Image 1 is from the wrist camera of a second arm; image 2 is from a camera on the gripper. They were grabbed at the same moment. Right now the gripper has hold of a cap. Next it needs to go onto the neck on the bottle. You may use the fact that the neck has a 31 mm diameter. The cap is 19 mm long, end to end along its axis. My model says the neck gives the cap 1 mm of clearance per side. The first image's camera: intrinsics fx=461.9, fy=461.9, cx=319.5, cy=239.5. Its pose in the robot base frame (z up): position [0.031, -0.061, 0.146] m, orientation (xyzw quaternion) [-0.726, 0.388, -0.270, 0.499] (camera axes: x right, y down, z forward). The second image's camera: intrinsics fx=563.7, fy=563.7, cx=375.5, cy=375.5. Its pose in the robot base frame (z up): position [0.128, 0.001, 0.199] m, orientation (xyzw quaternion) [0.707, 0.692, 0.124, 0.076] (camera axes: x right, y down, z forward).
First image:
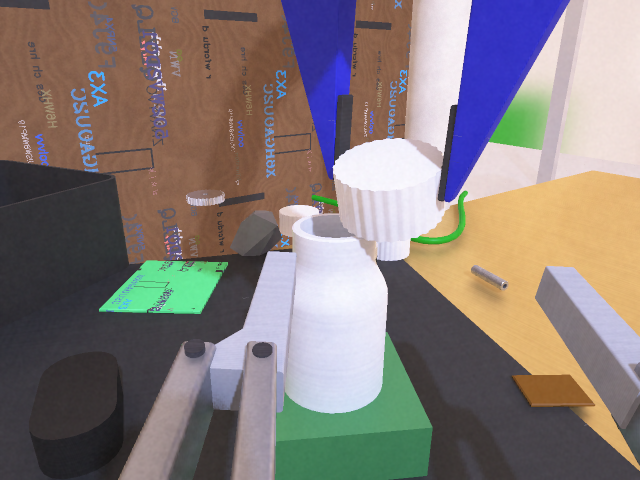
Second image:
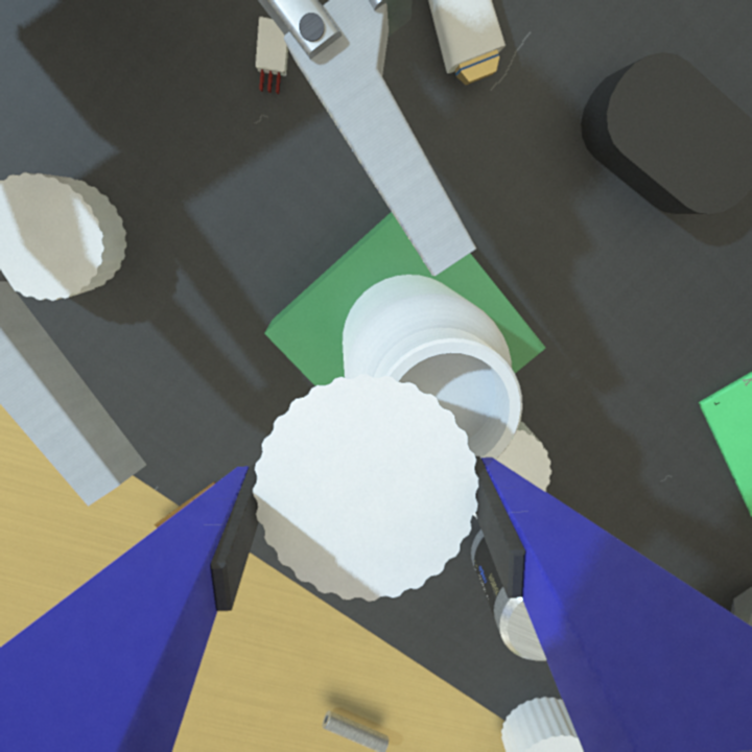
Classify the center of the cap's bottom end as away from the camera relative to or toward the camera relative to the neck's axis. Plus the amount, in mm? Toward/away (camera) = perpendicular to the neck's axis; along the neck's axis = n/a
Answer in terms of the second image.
3.6 mm away
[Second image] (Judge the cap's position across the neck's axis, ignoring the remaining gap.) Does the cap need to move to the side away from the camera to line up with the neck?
No
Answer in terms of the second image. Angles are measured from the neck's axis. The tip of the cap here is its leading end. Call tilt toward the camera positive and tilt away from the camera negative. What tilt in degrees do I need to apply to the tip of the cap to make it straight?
+17°
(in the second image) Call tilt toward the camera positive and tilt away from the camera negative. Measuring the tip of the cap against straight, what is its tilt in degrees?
-17°
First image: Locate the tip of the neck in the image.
(334, 225)
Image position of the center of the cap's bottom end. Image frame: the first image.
(391, 211)
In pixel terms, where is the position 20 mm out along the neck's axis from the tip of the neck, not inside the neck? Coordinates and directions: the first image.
(335, 171)
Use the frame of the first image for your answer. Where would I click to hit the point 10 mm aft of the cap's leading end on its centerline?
(389, 187)
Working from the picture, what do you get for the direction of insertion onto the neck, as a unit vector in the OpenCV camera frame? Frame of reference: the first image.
[0.00, 0.93, 0.36]
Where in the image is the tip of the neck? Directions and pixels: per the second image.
(449, 412)
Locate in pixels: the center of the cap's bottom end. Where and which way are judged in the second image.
(364, 470)
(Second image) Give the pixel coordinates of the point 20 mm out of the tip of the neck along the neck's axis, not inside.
(471, 452)
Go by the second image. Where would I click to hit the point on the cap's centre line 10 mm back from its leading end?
(365, 478)
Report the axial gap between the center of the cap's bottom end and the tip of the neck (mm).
6.4
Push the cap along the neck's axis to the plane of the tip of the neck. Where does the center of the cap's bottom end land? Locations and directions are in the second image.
(362, 456)
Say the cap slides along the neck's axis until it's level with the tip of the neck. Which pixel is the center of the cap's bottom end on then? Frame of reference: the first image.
(390, 228)
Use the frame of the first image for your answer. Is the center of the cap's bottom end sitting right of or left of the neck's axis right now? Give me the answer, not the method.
Right
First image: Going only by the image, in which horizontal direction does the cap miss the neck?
Rightward
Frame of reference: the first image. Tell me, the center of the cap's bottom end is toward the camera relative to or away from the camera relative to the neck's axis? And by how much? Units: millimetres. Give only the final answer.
0.4 mm toward
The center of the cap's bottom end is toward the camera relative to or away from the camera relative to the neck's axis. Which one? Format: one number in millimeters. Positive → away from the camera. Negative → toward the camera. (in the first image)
-0.4
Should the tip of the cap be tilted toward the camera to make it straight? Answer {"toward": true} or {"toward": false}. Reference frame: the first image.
{"toward": true}
